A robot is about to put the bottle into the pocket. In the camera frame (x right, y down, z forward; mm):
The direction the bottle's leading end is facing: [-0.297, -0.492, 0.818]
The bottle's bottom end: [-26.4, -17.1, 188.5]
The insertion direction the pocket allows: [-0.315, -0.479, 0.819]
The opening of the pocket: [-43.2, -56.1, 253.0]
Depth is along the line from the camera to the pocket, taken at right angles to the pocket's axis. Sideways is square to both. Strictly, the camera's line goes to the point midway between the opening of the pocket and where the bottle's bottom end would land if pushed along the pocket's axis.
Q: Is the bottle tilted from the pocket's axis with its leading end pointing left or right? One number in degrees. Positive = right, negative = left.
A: +1
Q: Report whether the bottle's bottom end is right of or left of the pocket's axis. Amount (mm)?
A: 8 mm left
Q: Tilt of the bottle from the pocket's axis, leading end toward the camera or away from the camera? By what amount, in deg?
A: 0 degrees
